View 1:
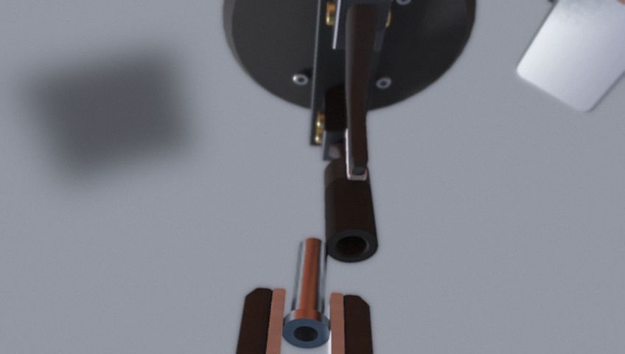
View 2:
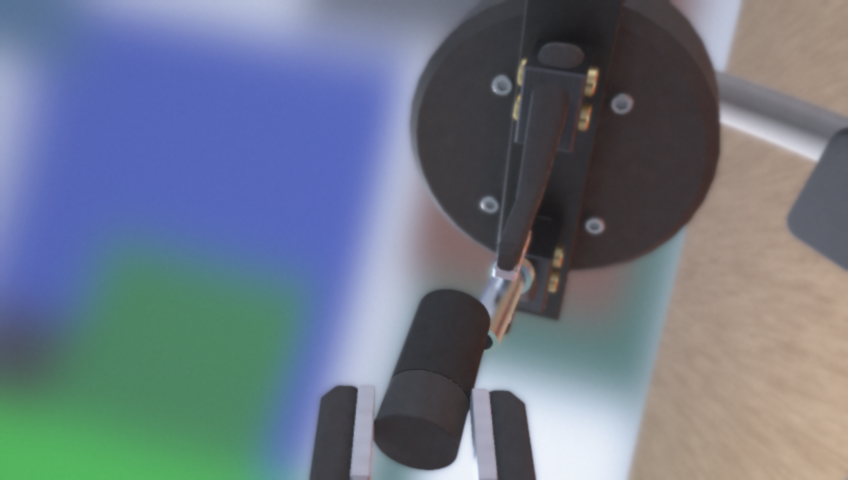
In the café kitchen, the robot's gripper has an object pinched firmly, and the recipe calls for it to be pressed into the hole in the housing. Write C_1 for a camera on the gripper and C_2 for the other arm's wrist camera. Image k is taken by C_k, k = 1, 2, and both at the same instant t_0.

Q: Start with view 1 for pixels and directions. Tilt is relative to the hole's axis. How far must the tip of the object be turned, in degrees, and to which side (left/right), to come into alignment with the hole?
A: 3 degrees, left

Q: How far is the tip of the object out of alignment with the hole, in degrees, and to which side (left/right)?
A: 3 degrees, right

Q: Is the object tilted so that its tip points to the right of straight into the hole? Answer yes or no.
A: yes

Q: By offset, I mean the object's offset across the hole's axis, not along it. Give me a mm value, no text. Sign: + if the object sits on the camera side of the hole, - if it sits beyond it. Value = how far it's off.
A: 5

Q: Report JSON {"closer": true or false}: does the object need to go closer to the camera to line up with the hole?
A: {"closer": false}

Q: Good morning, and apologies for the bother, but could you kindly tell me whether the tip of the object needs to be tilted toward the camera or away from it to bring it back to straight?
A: Toward

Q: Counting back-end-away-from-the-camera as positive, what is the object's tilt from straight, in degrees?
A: -7 degrees

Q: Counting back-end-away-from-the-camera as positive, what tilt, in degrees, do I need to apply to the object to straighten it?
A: 7 degrees

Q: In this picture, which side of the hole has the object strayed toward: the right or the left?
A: It has strayed toward the left.

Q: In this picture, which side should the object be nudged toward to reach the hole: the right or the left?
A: It should be nudged toward the right.
